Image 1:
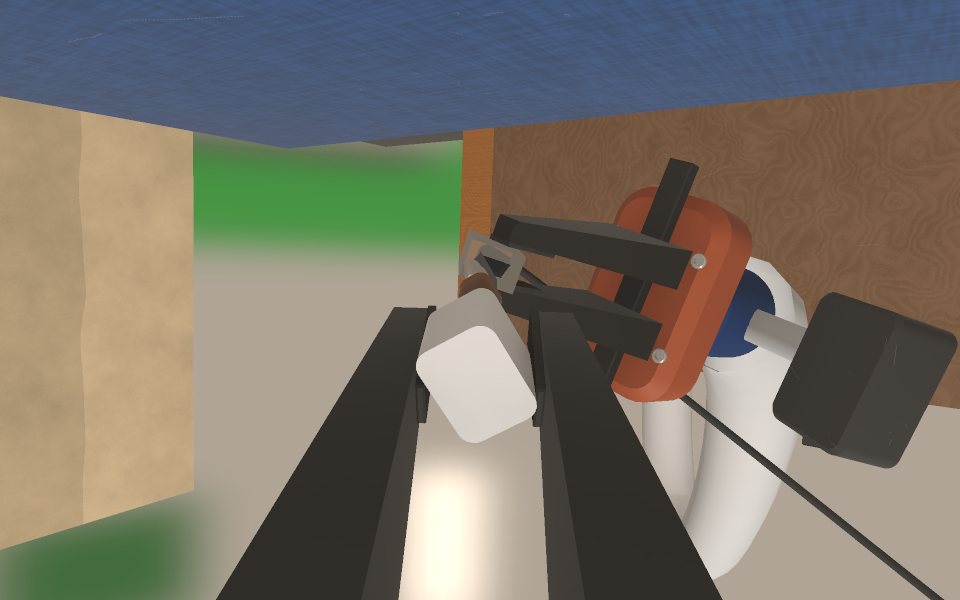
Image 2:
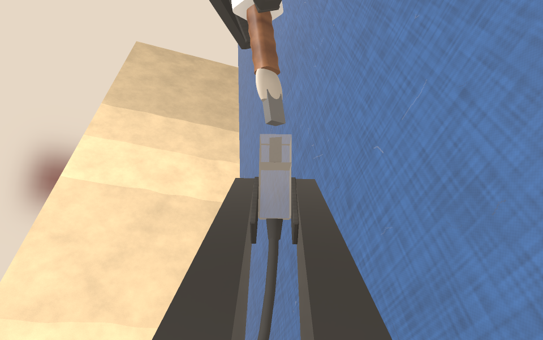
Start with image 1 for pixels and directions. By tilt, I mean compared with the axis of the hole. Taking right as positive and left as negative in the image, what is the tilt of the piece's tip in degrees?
3°

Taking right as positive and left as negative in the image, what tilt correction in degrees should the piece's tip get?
-3°

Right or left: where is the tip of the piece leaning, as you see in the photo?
right

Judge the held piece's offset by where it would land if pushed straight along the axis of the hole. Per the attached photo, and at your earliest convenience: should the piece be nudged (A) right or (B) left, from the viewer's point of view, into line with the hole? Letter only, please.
A

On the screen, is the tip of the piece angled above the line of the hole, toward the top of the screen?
Yes

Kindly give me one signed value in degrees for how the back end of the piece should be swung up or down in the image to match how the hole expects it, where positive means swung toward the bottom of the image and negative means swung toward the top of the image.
-8°

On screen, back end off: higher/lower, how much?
Lower, 8°

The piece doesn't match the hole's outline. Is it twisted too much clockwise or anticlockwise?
clockwise

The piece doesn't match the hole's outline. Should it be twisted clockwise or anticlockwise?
anticlockwise
